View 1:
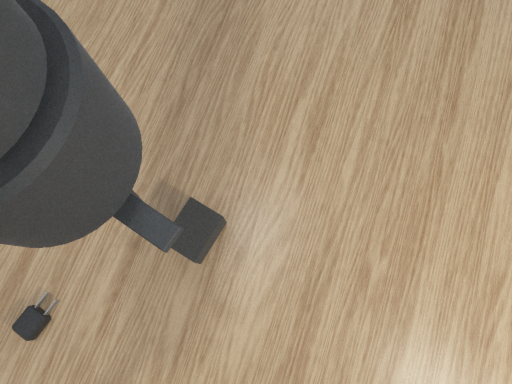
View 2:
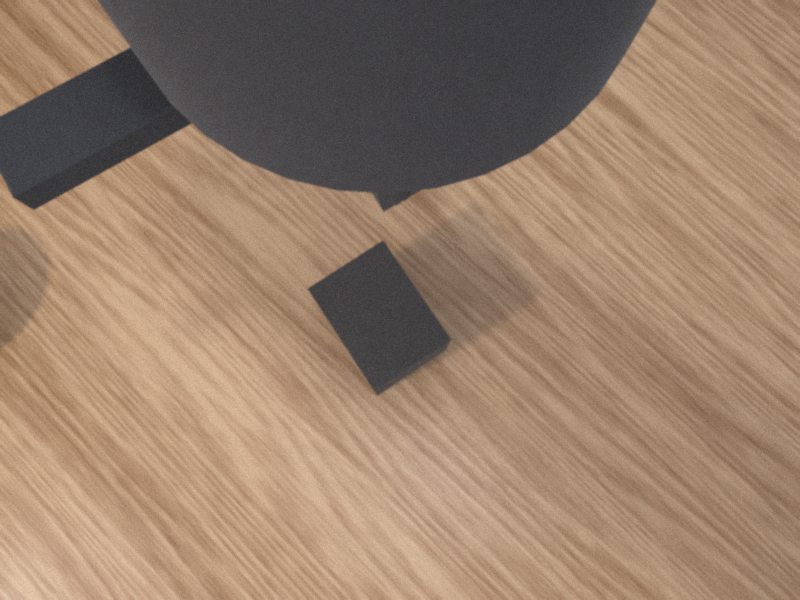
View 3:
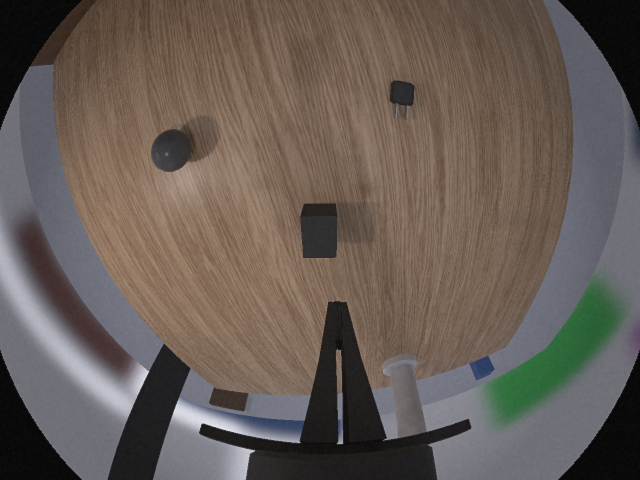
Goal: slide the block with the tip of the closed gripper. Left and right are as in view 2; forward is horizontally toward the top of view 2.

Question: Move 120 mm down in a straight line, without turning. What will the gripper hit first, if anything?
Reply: The block
